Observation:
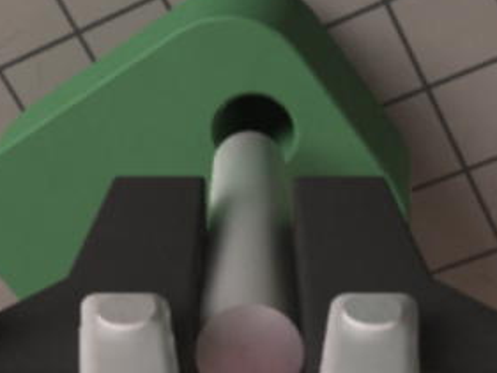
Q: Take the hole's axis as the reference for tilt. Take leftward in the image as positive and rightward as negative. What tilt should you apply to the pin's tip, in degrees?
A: -5°
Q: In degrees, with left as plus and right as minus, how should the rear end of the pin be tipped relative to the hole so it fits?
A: +5°
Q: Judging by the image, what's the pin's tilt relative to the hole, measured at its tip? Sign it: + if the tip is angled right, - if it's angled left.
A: -5°
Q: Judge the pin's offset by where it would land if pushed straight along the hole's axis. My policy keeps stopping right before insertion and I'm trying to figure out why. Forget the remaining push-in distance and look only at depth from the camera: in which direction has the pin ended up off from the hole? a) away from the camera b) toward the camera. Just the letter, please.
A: a
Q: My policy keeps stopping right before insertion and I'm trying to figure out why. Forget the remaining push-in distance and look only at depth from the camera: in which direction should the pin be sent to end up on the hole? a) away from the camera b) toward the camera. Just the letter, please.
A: b
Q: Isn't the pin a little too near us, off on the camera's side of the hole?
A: No
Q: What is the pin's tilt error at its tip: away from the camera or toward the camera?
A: The tip is off by 10° away from the camera.
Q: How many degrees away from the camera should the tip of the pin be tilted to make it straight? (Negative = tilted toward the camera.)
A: -10°
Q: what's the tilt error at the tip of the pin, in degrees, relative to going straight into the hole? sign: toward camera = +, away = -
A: -10°
